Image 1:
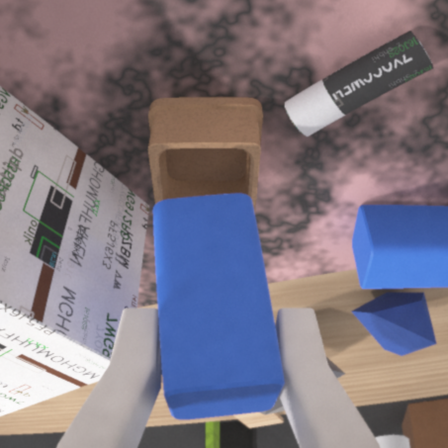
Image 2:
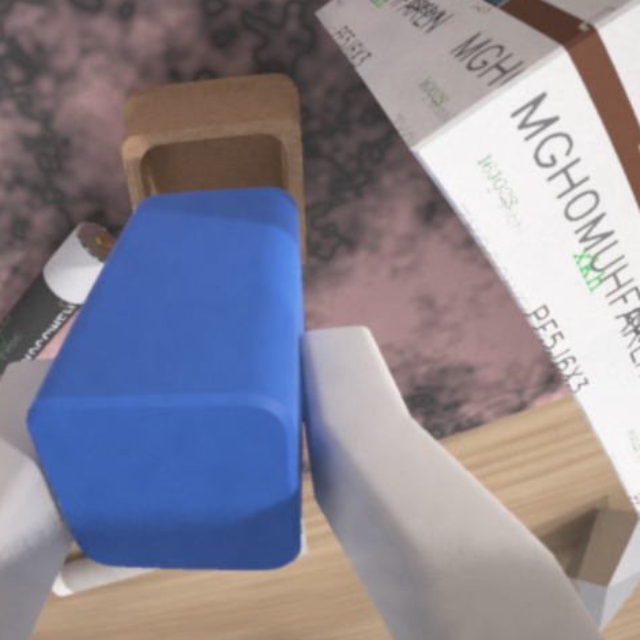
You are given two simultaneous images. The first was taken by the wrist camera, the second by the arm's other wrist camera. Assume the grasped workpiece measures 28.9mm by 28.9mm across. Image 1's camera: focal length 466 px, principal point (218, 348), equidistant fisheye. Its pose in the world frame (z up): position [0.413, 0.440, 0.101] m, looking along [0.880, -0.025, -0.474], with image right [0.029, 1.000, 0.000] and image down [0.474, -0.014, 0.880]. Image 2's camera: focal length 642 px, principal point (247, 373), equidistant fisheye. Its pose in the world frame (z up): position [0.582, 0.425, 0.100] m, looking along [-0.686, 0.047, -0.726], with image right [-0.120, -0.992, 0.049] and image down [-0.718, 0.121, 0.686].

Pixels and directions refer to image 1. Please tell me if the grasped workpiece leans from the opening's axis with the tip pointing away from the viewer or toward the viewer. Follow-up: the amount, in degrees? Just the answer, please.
6 degrees toward

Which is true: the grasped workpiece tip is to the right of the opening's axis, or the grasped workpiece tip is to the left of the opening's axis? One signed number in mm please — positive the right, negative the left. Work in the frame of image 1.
-0.2

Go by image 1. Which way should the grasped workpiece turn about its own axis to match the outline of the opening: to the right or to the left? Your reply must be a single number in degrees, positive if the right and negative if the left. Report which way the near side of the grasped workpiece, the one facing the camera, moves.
0

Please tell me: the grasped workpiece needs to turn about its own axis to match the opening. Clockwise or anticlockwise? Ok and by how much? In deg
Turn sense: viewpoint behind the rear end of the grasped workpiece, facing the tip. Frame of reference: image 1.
0 degrees

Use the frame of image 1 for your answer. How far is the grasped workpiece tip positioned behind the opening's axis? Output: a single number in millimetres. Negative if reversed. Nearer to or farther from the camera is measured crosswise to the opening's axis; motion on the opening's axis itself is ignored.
-1.1

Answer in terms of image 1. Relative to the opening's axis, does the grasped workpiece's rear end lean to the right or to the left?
right

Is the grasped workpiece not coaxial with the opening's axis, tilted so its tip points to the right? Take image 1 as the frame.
no
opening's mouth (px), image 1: (205, 184)
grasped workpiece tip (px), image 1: (203, 224)
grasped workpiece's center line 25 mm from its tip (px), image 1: (211, 295)
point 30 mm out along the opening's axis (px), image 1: (203, 252)
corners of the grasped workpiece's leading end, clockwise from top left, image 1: (154, 200), (249, 192), (244, 245), (163, 252)
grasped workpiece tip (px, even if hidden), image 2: (221, 262)
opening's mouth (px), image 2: (218, 206)
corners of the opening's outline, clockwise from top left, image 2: (134, 150), (286, 133), (293, 258), (159, 272)
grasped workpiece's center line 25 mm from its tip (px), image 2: (203, 340)
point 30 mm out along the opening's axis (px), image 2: (220, 291)
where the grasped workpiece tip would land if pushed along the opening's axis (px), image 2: (219, 210)
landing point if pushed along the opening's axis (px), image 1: (204, 182)
